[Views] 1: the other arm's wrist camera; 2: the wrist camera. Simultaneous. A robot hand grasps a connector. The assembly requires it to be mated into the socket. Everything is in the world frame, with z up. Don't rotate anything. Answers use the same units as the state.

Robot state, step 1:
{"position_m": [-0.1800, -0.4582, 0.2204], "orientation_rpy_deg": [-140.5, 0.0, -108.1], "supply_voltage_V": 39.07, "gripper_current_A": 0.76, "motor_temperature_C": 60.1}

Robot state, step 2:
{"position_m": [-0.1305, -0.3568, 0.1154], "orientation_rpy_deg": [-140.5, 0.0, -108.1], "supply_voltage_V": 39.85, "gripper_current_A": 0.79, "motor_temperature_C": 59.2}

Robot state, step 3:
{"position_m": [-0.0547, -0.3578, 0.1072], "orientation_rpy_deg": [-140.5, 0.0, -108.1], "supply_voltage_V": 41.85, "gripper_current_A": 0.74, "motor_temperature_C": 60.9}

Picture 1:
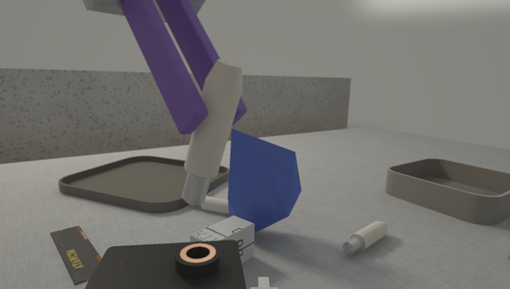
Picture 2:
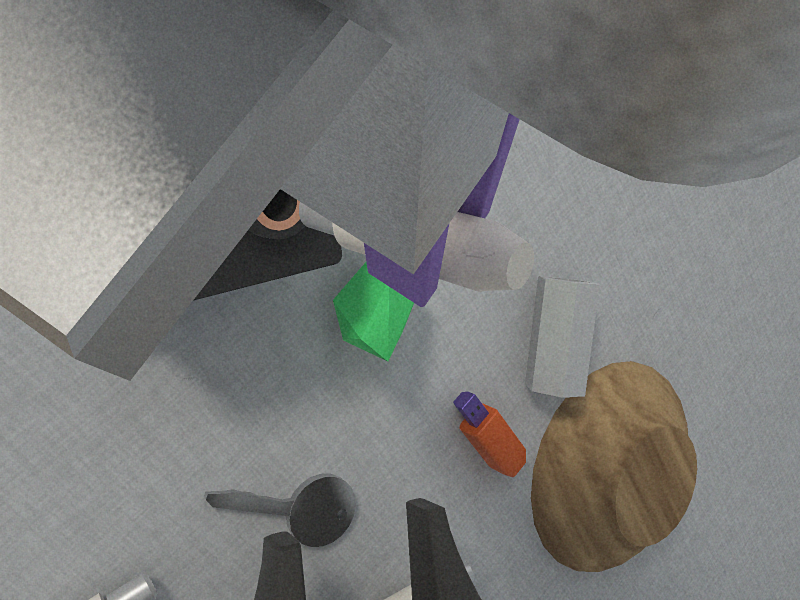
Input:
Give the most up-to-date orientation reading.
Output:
[-140.5, 0.0, -108.1]
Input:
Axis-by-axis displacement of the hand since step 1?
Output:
[0.1253, 0.1004, -0.1132]
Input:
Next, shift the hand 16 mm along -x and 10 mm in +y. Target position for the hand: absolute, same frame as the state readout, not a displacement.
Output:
[-0.0707, -0.3478, 0.1072]
